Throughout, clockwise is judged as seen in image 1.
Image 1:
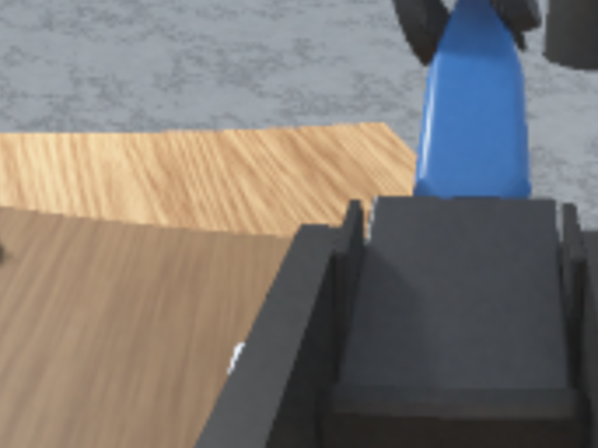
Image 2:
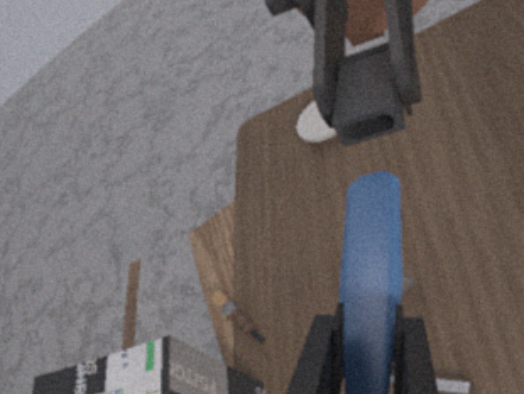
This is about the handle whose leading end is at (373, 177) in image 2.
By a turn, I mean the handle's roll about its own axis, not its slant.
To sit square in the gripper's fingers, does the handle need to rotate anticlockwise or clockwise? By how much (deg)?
20° anticlockwise
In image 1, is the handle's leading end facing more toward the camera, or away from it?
Toward
